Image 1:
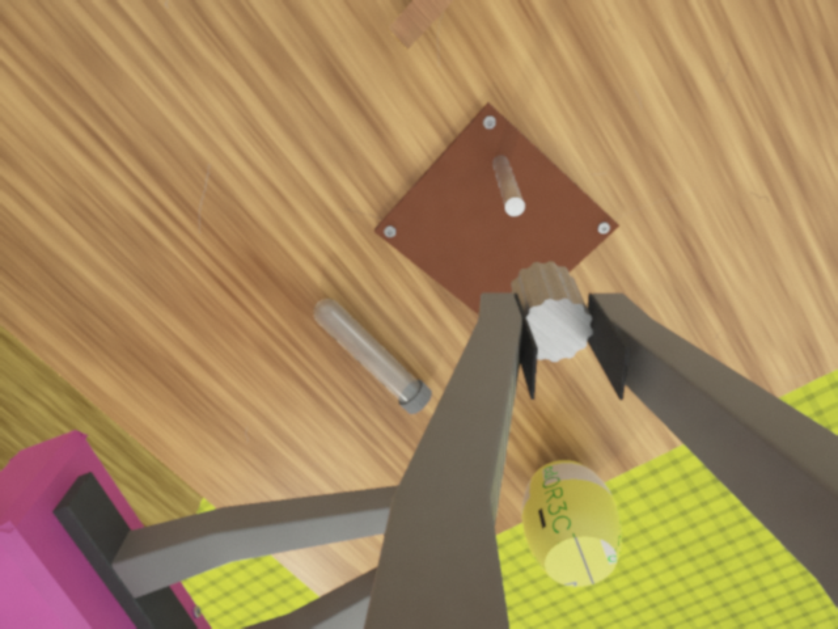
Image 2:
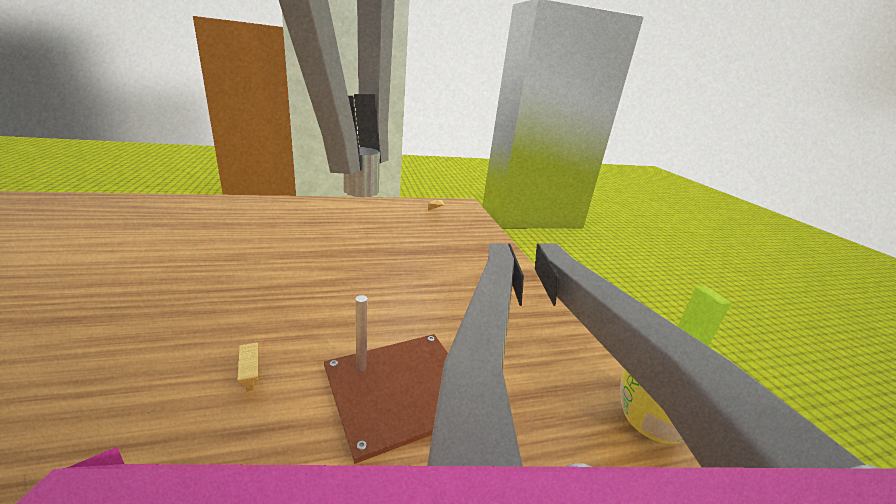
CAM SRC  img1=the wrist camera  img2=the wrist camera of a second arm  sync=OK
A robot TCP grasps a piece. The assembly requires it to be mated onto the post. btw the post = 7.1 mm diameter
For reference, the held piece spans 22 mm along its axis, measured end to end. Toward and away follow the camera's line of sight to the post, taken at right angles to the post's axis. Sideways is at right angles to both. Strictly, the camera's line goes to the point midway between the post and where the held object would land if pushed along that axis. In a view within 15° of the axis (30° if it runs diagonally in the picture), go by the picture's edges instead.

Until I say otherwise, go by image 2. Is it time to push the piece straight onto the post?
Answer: Yes. It's lined up and straight, so slide it straight on.
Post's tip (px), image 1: (514, 206)
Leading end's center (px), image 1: (542, 291)
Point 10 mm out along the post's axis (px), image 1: (518, 216)
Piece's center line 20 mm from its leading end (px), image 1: (554, 327)
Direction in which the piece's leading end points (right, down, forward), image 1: [0.01, -0.48, 0.88]
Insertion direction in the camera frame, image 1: [0.01, -0.48, 0.88]
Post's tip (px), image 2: (361, 298)
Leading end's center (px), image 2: (361, 191)
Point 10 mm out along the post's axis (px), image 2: (361, 284)
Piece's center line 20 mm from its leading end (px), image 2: (361, 154)
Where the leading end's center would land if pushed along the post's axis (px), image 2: (361, 298)
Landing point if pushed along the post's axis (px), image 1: (514, 206)
